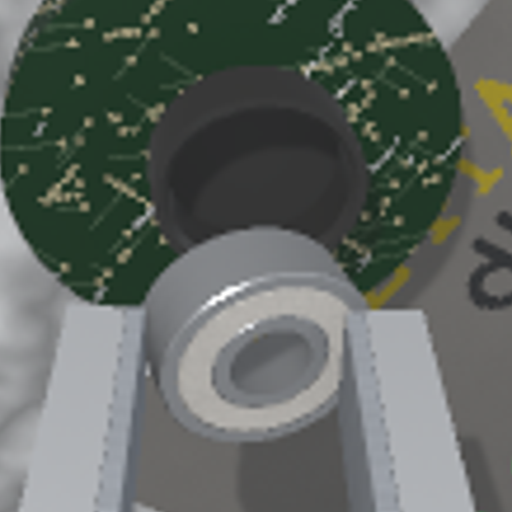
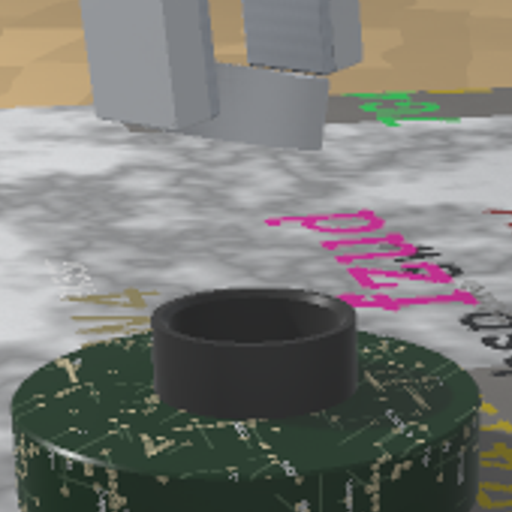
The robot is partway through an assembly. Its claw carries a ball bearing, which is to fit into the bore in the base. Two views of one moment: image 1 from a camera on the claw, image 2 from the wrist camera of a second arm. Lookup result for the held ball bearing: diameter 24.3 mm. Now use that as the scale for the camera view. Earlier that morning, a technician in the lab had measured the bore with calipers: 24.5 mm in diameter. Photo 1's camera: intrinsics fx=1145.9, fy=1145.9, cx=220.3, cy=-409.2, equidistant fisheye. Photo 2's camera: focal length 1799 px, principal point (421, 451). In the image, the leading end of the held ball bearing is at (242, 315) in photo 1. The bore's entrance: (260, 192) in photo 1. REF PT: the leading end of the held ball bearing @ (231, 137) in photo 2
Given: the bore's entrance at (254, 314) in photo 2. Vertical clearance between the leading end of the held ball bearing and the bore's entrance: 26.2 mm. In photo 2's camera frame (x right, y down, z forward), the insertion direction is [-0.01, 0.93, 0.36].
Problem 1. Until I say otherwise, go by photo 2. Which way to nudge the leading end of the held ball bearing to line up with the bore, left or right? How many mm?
2.5 mm right
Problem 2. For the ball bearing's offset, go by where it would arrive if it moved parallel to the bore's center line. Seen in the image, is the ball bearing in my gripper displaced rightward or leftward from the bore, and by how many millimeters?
Leftward, 2.5 mm
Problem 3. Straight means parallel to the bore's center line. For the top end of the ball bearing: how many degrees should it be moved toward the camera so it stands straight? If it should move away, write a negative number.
+9°
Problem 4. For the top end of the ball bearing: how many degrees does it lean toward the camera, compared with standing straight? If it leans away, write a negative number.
-9°
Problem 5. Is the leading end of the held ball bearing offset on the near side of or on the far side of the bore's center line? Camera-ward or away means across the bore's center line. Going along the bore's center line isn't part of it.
Near side
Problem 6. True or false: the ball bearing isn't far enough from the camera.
True
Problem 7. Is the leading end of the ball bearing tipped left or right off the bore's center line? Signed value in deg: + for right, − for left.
-8
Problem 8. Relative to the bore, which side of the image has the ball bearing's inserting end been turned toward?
Left
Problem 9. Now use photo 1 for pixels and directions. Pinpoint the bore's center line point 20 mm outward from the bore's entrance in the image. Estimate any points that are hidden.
(283, 273)
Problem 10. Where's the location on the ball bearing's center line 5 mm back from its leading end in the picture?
(257, 339)
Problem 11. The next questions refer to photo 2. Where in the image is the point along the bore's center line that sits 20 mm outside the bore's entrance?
(251, 175)
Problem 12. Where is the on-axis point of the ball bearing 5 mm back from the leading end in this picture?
(235, 100)
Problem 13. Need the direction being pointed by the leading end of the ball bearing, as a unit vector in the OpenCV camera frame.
[-0.14, 0.97, 0.20]
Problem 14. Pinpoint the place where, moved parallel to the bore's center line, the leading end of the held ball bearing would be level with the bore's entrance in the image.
(236, 325)
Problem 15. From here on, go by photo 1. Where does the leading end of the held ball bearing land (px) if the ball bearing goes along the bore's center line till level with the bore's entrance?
(219, 202)
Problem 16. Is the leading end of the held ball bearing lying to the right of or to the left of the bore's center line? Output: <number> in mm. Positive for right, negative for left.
-5.7
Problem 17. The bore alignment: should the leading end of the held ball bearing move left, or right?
Right
